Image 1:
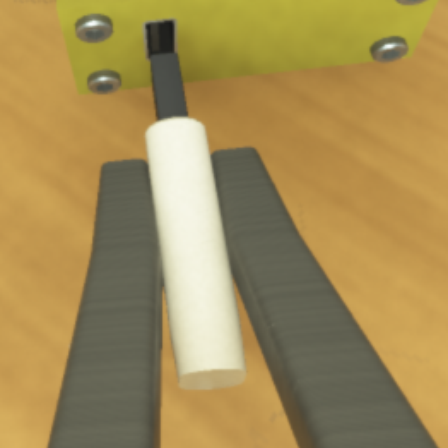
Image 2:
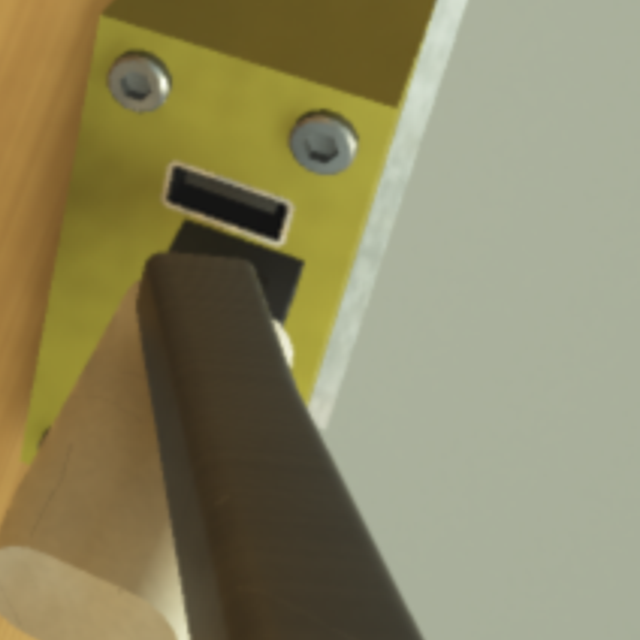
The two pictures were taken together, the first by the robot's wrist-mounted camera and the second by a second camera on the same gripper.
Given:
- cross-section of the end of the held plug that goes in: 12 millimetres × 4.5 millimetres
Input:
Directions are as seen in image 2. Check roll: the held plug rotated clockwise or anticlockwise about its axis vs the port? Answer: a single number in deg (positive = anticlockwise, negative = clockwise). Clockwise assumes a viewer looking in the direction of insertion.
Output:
0

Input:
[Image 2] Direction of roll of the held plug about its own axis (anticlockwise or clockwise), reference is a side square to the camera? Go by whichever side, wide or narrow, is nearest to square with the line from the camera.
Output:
anticlockwise

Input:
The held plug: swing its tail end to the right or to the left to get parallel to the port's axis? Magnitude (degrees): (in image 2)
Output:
1° left
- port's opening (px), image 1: (160, 40)
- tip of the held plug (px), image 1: (164, 71)
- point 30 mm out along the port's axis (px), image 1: (187, 209)
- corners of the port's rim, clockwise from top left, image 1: (145, 23), (173, 19), (174, 56), (148, 59)
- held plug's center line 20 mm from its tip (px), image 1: (182, 188)
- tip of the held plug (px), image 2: (239, 255)
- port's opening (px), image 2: (226, 203)
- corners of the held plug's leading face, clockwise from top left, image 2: (184, 216), (306, 259), (295, 295), (176, 252)
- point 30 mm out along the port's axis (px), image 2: (129, 383)
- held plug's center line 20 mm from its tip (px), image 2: (181, 384)
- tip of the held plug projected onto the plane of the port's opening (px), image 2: (260, 212)
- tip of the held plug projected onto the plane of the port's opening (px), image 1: (157, 29)
